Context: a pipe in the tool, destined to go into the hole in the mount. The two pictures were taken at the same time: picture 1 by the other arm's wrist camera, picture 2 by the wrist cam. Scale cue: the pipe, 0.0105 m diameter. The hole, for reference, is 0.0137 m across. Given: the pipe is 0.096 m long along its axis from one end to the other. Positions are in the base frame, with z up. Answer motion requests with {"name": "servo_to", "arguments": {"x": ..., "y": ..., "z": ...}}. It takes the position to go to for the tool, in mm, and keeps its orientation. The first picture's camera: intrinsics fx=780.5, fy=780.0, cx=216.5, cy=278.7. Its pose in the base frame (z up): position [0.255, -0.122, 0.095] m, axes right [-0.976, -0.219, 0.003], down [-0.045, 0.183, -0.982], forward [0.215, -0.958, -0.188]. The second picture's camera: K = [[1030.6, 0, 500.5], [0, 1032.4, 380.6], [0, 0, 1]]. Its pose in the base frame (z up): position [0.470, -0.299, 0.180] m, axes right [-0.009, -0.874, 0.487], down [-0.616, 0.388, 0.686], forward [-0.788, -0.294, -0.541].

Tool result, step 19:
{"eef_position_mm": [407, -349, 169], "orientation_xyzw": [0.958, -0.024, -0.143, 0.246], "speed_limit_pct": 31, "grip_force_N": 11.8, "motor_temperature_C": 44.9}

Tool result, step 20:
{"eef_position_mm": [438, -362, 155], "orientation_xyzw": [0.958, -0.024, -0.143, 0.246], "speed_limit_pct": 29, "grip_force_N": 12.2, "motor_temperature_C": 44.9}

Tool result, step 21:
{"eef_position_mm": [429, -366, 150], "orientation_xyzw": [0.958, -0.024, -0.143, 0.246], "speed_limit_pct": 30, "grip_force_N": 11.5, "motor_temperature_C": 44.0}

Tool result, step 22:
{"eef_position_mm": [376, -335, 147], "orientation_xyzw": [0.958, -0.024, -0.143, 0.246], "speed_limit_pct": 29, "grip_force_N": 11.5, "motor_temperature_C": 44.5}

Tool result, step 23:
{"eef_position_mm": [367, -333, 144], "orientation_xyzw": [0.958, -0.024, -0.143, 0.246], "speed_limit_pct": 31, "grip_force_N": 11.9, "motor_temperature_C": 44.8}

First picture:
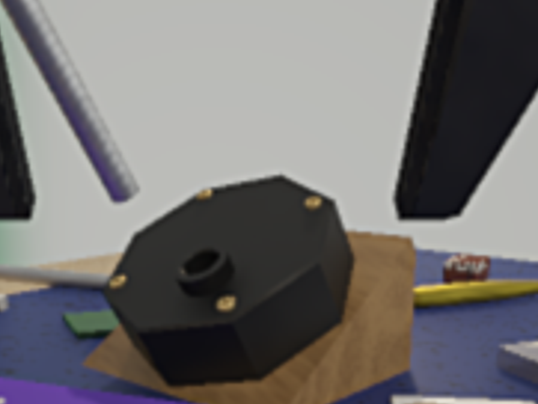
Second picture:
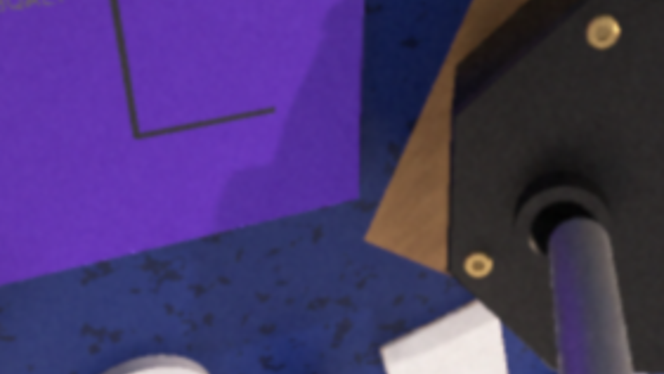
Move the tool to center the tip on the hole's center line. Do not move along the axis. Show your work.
Now at [367, -333, 144]
Move by [-14, 3, 3]
x: 367 - 14 = 353
y: -333 + 3 = -330
z: 144 + 3 = 147
Answer: {"name": "servo_to", "arguments": {"x": 353, "y": -330, "z": 147}}
